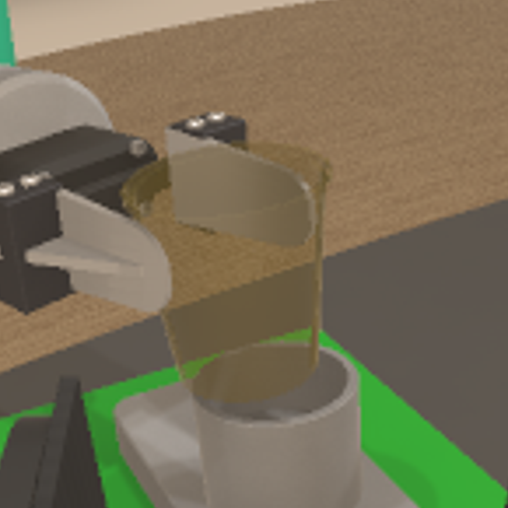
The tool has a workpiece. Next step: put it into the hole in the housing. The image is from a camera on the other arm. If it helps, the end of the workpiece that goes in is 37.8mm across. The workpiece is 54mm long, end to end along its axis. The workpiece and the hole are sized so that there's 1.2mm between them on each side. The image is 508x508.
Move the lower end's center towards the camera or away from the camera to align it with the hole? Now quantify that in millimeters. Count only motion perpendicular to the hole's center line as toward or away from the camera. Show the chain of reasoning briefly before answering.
Lower end at [248, 364], hole at [274, 380]
Gap along the axis ≈ 5.9 mm
Pushed straight in, it lands at [250, 382]
Its miss has a component of 0.5 px towards the camera
Scale that way ≈ 1.86 px/mm
Offset = 0.5 / 1.86 = 0.3 mm
So: away, 0.3 mm

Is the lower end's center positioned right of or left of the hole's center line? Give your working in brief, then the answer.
Lower end at [248, 364], hole at [274, 380]
Gap along the axis ≈ 5.9 mm
Pushed straight in, it lands at [250, 382]
Its miss has a component of 24.7 px left
Scale that way ≈ 3.67 px/mm
Offset = 24.7 / 3.67 = 6.7 mm
So: left

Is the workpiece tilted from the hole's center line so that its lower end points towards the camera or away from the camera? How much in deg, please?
away, 1 degree

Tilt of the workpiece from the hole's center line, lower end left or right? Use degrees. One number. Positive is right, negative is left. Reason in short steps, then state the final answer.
Lower end at [248, 364]
50 mm back along its center line: [227, 191]
If it were straight, that would be at [233, 188]
The difference has a component of 5.7 px left
At about 4.06 px/mm, that's 5.7 / 4.06 = 1.4 mm
Its top leans asin(1.4 / 50) = 2° that way, so its lower end points right
So: 2
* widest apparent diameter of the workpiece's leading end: 140 px
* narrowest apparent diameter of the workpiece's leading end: 71 px
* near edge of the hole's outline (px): [279, 419]
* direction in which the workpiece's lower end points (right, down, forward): [0.04, 0.81, 0.59]
